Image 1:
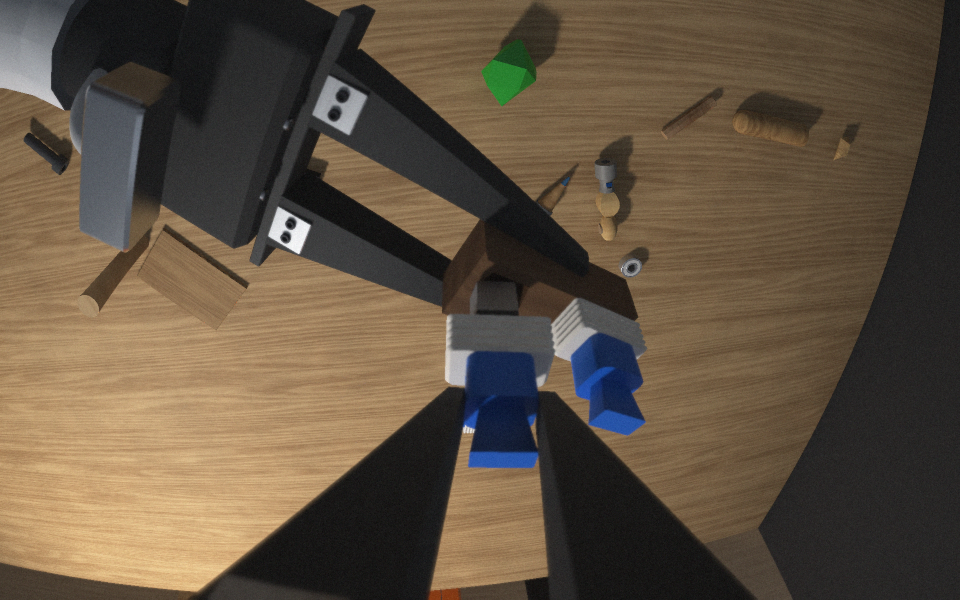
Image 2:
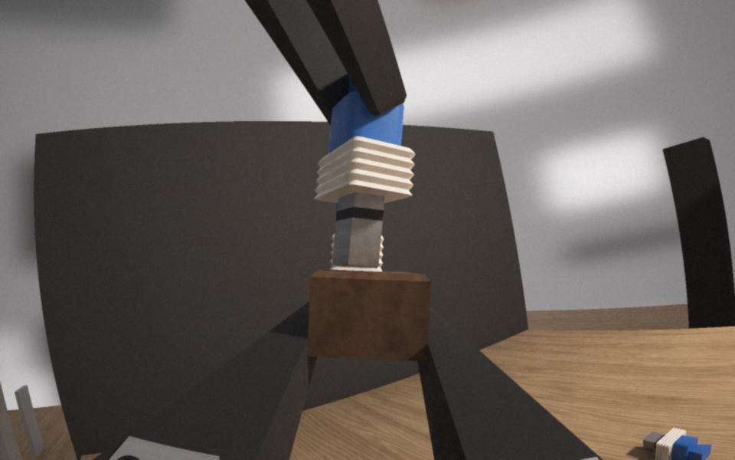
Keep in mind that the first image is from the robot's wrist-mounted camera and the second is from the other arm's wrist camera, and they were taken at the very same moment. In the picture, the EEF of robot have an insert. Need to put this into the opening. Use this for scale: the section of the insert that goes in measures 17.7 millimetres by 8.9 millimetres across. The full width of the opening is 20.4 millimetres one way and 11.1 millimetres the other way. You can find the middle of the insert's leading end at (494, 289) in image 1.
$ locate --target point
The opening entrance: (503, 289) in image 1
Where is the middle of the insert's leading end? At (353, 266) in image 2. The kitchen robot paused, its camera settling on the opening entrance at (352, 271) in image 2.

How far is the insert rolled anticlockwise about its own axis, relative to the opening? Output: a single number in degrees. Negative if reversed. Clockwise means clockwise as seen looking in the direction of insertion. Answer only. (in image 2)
25.4

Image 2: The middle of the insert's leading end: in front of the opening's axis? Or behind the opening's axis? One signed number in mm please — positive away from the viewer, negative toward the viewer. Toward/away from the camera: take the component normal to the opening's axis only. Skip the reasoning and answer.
-3.7

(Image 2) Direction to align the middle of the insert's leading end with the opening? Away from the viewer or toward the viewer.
away

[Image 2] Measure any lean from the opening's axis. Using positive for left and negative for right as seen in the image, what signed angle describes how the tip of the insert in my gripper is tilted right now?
2.7°
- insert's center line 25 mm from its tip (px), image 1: (497, 343)
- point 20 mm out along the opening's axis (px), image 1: (507, 329)
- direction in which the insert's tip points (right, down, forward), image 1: [-0.01, -0.73, 0.69]
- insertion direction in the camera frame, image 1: [-0.02, -0.69, 0.72]
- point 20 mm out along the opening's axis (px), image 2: (355, 208)
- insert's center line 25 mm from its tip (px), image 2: (360, 186)
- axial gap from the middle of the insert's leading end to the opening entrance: 1.6 mm
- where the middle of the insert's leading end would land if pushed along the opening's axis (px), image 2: (352, 271)
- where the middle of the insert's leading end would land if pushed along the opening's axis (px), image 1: (494, 286)
